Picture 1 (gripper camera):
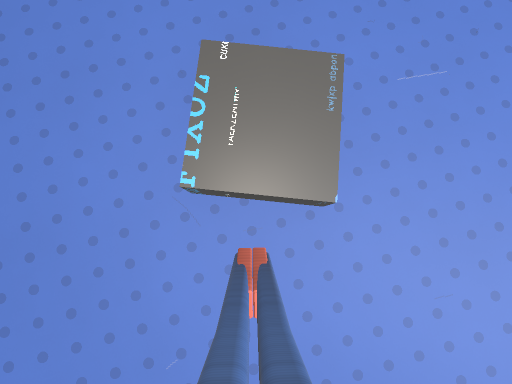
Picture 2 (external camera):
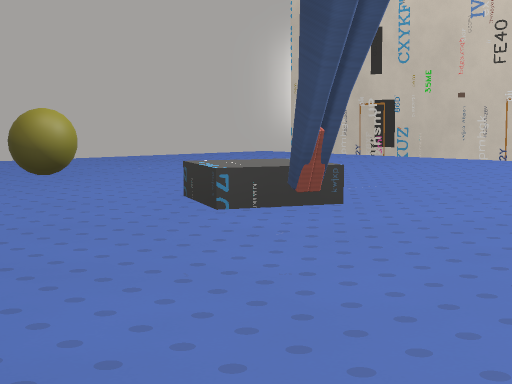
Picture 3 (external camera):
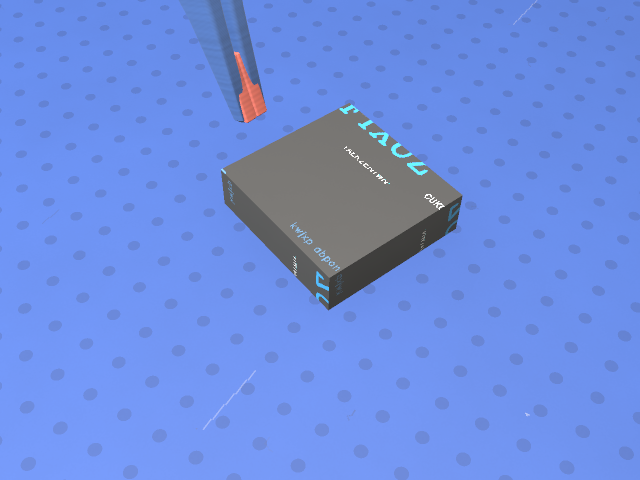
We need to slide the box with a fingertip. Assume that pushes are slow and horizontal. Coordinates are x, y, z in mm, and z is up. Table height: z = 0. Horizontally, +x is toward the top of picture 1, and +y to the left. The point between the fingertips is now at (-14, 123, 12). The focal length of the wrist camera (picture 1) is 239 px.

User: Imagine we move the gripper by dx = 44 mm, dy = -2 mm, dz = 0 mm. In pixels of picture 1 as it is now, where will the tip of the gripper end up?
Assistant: (256, 163)

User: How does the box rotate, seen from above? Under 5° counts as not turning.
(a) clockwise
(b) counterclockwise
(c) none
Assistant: c

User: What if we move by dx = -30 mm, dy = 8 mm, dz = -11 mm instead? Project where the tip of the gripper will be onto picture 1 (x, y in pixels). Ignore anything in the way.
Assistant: (235, 319)

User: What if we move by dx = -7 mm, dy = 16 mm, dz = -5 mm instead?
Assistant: (218, 272)

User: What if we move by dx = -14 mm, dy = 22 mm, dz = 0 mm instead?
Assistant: (202, 290)

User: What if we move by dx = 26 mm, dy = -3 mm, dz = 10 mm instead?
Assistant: (258, 198)
